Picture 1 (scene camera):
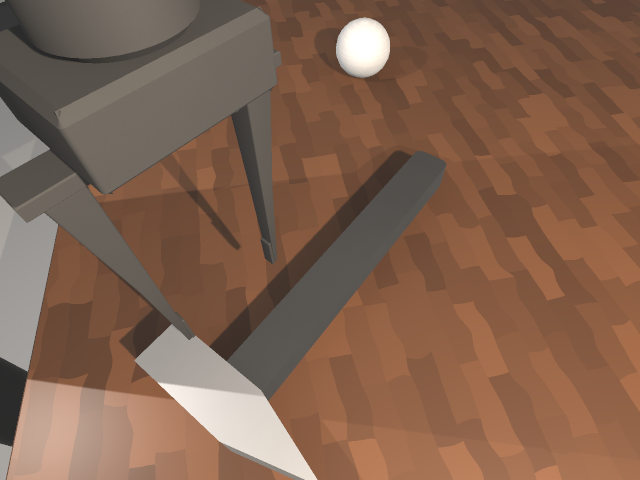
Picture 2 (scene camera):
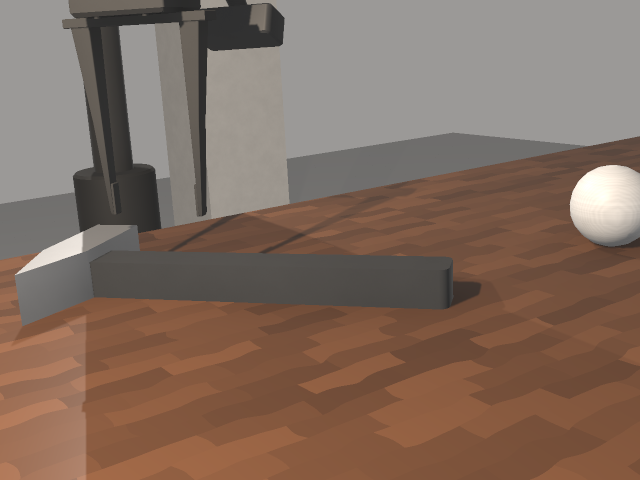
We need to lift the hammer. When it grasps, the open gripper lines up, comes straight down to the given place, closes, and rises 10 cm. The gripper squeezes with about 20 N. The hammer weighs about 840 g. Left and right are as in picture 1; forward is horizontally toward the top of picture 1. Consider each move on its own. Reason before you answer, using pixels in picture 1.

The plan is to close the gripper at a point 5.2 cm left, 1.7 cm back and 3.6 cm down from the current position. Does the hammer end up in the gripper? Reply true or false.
Open fingertips: [118, 383] and [196, 313]
Their height above the table: 0.9 cm
Way in: clear.
Between the pads: nothing. They close 0.4 cm to the side of it.
Answer: false

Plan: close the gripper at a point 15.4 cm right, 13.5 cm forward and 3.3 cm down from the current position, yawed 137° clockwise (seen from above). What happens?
Open fingertips: [433, 145] and [448, 196]
Their height above the table: 1.2 cm
Way in: clear.
The fingers overlap it by 1.2 cm from their tips.
They only catch its edge, so the first finger pushes it aside.
Answer: A finger catches its edge, and pushes it aside.
